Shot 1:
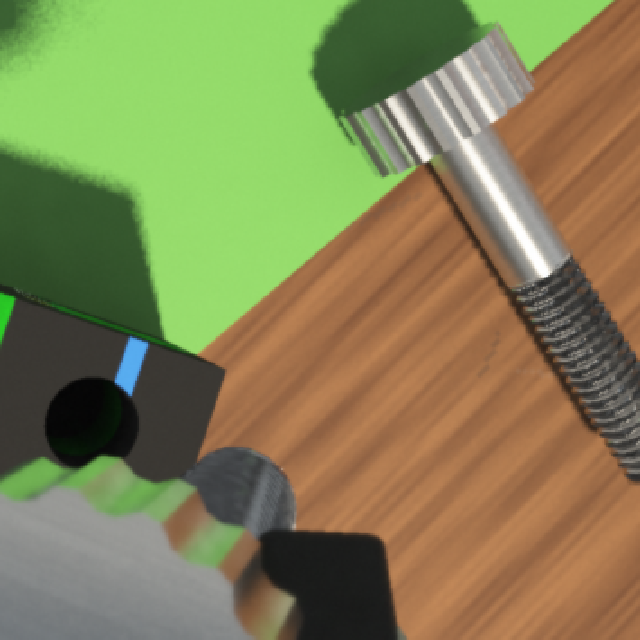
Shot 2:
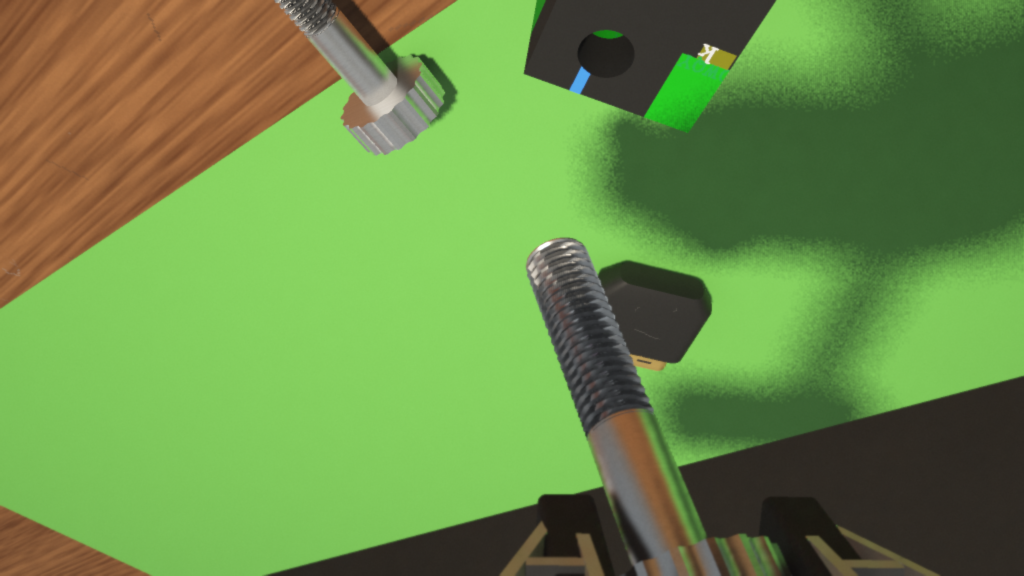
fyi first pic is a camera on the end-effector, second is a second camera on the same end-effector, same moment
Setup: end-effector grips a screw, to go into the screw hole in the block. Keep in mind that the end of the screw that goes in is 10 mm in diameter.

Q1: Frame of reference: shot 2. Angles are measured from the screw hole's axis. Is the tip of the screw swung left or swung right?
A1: It's swung left.

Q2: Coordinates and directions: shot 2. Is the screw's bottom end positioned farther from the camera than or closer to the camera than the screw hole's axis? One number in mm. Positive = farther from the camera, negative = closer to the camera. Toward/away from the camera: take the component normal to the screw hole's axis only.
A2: 0

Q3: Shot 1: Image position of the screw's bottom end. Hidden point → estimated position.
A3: [238, 506]

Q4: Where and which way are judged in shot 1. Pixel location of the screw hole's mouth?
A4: [91, 424]

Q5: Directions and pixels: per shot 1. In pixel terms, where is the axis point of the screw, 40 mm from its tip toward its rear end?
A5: [137, 628]

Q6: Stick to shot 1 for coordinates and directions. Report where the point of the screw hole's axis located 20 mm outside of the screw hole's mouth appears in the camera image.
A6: [119, 452]

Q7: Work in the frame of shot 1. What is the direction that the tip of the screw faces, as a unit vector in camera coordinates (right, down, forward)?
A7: [0.24, 0.04, 0.97]

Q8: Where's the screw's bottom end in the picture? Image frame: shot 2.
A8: [555, 258]

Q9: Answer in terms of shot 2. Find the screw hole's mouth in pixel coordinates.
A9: [605, 54]

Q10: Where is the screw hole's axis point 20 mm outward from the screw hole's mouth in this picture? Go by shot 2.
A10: [599, 124]

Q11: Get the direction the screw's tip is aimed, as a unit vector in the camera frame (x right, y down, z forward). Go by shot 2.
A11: [-0.25, -0.75, 0.62]

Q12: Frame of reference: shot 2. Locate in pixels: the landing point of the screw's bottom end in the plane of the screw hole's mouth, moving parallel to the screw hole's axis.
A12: [579, 54]

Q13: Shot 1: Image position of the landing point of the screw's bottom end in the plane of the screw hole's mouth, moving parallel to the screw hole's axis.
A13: [135, 420]
